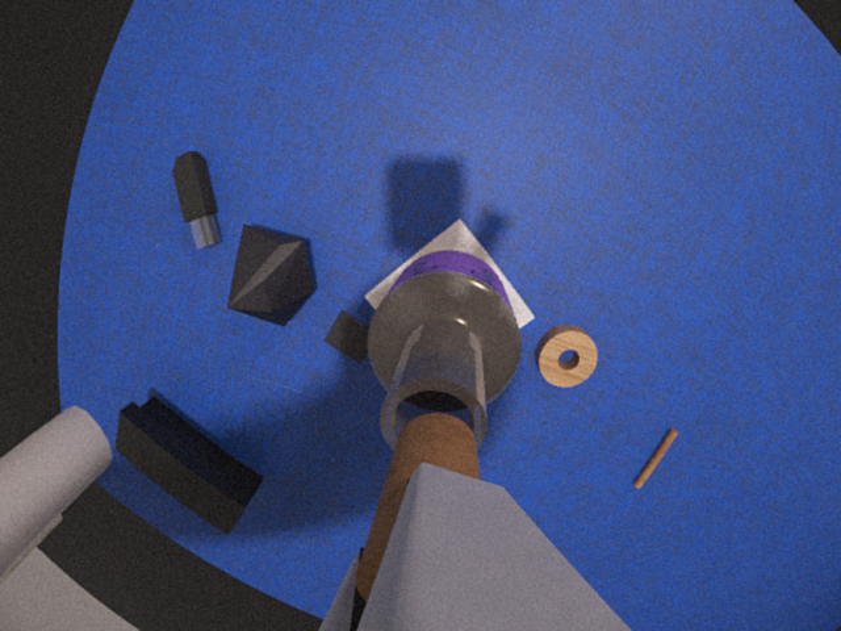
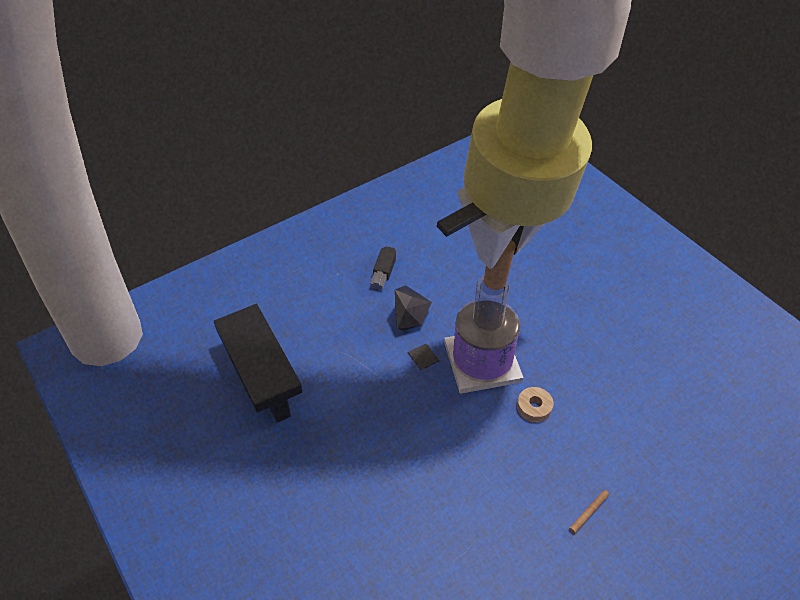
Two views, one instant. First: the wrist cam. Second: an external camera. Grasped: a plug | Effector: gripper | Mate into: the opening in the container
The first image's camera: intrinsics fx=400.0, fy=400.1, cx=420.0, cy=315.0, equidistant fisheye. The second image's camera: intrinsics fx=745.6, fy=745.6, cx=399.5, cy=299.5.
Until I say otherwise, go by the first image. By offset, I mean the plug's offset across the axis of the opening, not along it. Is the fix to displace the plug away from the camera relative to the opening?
No
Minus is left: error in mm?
1.4 mm
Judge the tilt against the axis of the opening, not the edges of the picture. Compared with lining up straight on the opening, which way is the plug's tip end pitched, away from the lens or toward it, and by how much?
Away from the lens, 4°
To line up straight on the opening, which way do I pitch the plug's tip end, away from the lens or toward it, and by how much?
Toward the lens, 4°
